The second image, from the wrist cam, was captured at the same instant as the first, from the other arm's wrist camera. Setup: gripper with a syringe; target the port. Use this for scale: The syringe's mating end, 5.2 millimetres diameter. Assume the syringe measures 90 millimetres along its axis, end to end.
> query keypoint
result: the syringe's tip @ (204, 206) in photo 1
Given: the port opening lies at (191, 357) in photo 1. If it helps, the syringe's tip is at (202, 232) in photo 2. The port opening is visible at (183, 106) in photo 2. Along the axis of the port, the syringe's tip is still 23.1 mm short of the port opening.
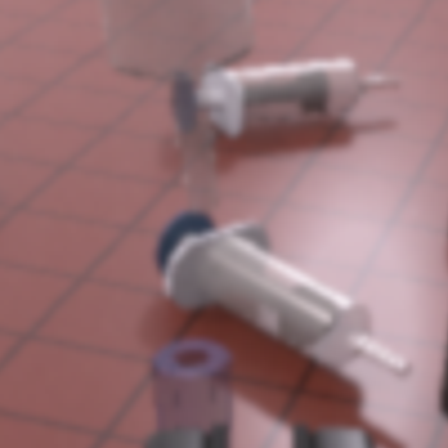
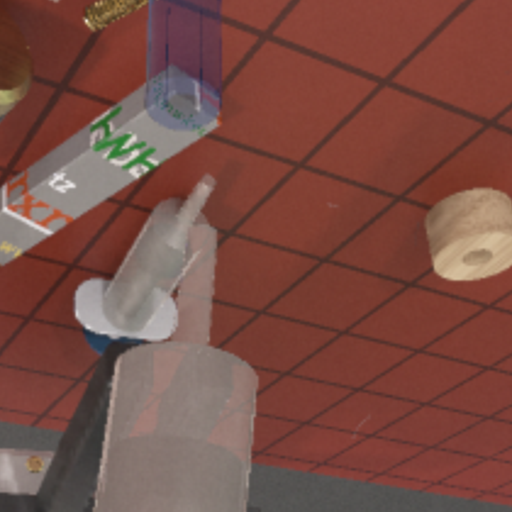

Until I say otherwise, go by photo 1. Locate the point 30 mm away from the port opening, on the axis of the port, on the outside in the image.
(180, 161)
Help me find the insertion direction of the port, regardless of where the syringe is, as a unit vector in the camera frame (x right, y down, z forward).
[0.03, 0.83, 0.55]
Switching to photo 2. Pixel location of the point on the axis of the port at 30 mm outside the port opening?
(180, 276)
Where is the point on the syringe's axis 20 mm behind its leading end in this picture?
(187, 361)
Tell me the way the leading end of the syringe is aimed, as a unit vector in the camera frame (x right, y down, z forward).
[0.12, -0.91, 0.39]
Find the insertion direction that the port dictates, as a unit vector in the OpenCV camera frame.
[0.03, -0.90, 0.43]
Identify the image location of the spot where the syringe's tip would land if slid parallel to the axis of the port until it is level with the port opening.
(203, 104)
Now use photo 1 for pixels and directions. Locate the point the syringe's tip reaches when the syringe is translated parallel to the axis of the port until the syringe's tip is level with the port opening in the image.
(210, 354)
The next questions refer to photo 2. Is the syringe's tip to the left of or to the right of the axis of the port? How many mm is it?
Right, 3.0 mm
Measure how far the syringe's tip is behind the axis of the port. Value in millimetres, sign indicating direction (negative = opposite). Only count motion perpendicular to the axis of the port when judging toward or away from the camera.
-0.4
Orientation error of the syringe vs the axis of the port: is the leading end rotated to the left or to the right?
Right
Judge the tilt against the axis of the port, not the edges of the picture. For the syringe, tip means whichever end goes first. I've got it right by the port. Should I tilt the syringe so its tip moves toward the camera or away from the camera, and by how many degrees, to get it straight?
Tip away from the camera, 2°
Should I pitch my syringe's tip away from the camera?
Yes.
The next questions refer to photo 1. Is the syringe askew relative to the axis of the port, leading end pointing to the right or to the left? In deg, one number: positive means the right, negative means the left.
5
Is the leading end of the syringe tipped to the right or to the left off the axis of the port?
Right
